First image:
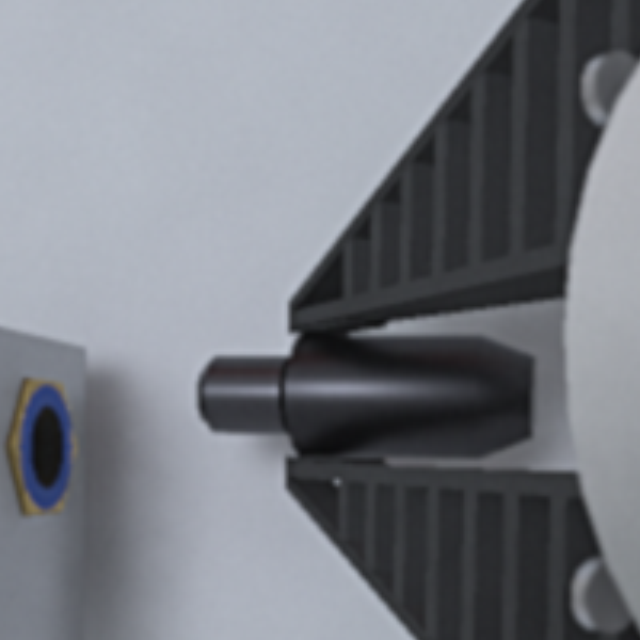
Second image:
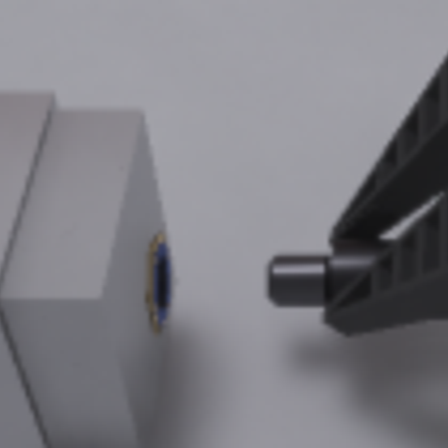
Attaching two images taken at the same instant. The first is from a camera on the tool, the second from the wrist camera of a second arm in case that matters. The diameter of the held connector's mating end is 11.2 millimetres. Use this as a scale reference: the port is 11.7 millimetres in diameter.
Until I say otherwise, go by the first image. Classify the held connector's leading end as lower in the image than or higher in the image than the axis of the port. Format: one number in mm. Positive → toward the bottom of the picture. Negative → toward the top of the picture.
-7.4
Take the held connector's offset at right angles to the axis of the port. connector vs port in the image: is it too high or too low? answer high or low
high
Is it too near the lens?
No
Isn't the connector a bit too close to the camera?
No
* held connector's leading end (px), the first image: (205, 394)
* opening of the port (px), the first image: (47, 447)
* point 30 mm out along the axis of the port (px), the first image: (258, 448)
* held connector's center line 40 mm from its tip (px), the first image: (488, 397)
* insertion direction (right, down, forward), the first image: [-0.98, -0.01, 0.18]
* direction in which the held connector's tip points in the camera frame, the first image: [-0.97, -0.02, 0.23]
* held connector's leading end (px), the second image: (268, 281)
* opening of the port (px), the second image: (162, 283)
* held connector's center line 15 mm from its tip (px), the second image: (339, 280)
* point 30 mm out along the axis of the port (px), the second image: (310, 284)
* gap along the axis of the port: 20.4 mm
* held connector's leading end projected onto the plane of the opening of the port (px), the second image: (172, 280)
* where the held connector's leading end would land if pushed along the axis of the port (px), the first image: (70, 395)
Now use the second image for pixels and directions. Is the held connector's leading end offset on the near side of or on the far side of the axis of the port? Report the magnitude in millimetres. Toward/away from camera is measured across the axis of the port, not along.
far side, 10.8 mm
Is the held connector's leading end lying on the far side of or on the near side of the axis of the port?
far side
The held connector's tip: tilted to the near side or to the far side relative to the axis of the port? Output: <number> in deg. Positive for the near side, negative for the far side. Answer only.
-2.7
